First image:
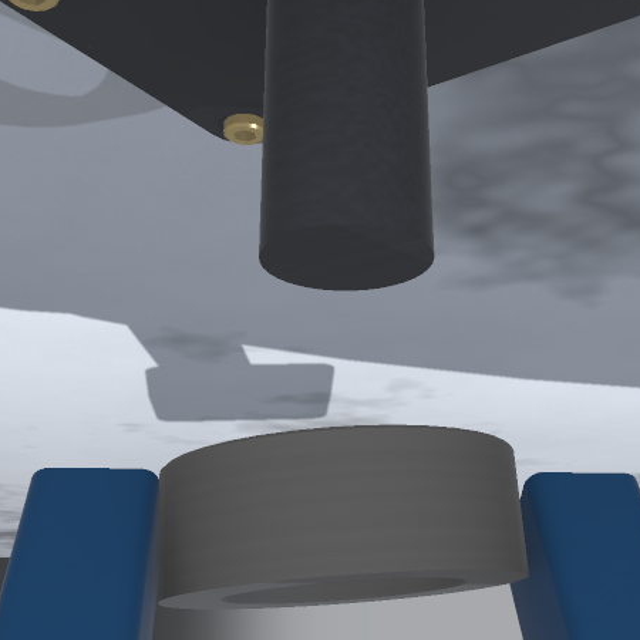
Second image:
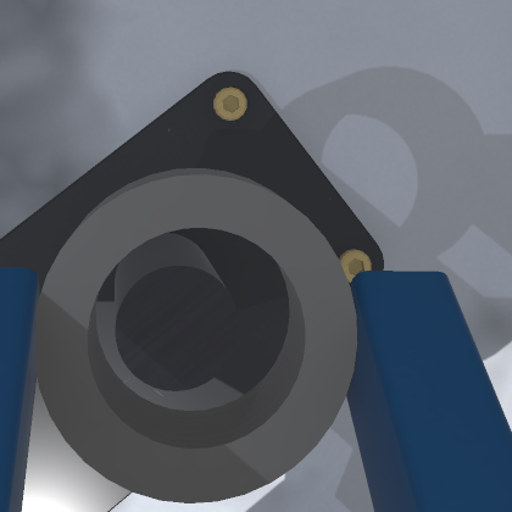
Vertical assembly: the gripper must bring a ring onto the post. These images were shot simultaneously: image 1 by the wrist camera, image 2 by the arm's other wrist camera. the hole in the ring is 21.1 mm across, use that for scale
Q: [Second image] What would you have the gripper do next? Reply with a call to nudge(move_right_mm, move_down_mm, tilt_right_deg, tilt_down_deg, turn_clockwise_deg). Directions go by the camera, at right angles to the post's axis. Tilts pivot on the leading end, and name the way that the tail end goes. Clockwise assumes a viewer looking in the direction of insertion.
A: nudge(-0.4, 5.9, 3, 0, 0)
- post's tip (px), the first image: (346, 259)
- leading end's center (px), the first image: (338, 465)
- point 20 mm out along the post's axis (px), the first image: (347, 481)
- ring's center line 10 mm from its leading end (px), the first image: (344, 581)
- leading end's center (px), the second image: (193, 312)
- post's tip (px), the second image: (177, 328)
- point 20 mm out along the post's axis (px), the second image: (191, 374)
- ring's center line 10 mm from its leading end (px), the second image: (197, 335)
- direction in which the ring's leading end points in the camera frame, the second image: [-0.08, 0.05, 1.00]
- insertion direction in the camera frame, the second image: [-0.13, 0.04, 0.99]
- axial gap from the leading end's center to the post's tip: 17 mm
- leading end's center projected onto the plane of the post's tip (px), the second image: (181, 281)
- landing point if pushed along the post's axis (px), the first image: (338, 283)
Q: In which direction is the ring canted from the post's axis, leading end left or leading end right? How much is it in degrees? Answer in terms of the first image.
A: 3° left
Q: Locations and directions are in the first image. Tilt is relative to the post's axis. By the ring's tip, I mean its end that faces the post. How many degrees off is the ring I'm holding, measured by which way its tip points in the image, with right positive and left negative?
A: -3°
